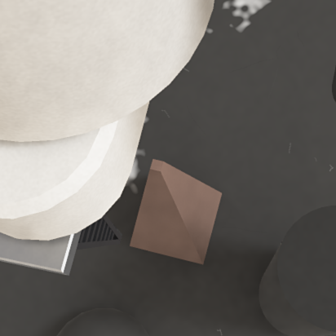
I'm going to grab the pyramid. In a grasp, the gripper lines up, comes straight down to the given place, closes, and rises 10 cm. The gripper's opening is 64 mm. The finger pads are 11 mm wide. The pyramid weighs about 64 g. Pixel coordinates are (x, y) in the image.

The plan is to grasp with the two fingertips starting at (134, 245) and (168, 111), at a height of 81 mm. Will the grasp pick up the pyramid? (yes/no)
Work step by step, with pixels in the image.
Way in: clear.
The fingers overlap it by 14 mm from their tips.
Width at the pads: 10 mm
Once gripped, the pads press on it about 10° from head-on.
Weight: about 64 g
Center of mass: (172, 207), 2 mm horizontally from the middle of where it's gripped
The pads can hold that.
Answer: yes
